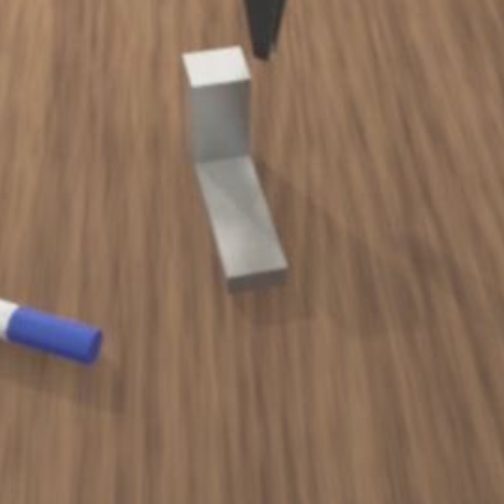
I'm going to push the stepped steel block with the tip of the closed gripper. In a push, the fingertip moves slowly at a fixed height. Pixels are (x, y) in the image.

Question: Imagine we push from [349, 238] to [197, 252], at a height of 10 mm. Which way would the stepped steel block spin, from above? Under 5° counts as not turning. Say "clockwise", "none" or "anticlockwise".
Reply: clockwise
